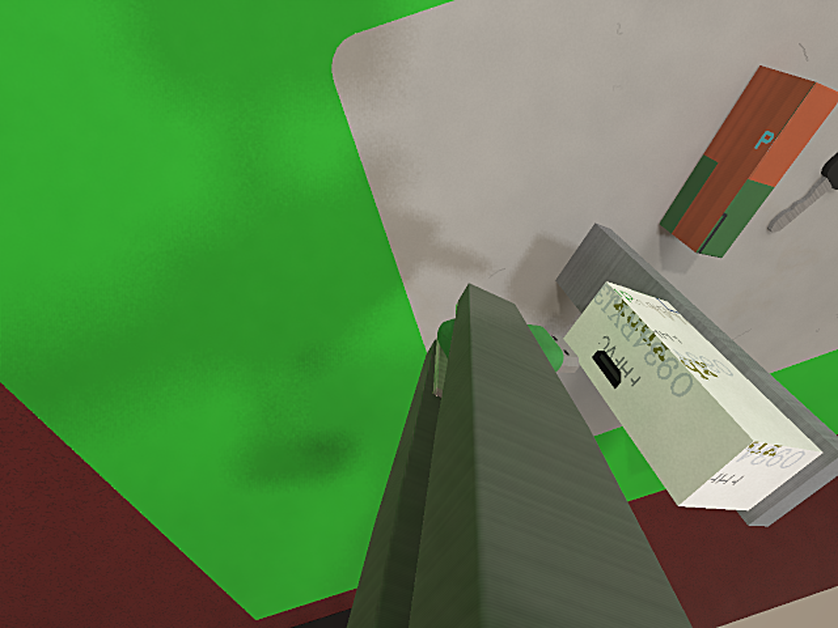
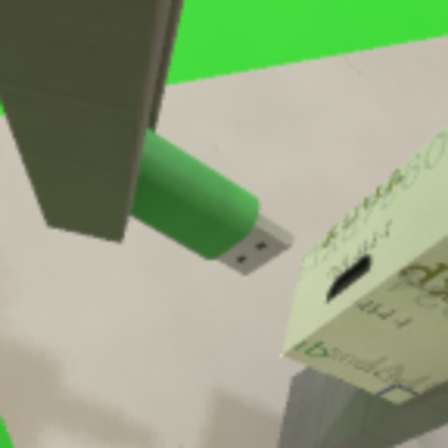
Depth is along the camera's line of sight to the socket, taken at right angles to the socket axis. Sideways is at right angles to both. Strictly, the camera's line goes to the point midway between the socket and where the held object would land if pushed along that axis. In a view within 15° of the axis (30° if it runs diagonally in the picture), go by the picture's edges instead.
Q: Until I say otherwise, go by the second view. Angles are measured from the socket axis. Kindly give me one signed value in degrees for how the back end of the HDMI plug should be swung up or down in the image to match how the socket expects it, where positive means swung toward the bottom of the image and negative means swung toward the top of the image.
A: +5°
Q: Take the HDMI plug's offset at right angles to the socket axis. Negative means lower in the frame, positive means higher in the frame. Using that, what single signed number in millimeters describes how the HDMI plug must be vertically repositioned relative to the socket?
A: +2.0 mm
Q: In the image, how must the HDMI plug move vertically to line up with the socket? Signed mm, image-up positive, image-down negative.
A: +2.0 mm
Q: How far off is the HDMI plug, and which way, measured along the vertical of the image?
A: 2.0 mm toward the bottom
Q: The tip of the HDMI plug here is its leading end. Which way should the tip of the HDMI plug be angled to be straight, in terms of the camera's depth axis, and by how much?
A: Toward the camera, 8°
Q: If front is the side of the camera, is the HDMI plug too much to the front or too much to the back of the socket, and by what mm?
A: Too much to the back, 2.5 mm.
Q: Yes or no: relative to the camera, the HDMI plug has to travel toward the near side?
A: Yes
